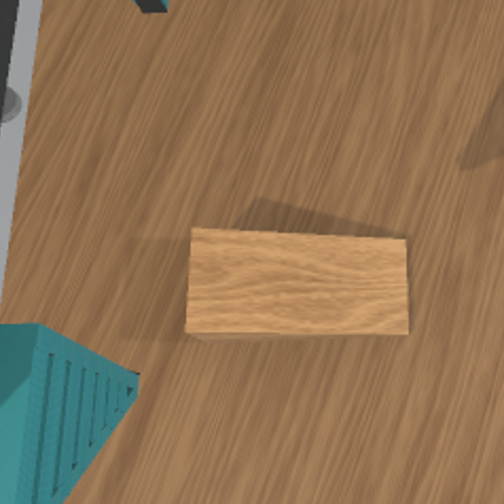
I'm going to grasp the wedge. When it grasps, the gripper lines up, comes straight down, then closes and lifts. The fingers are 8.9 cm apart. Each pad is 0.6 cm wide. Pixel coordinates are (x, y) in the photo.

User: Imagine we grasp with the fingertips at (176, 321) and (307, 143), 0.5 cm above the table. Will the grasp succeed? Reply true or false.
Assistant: false
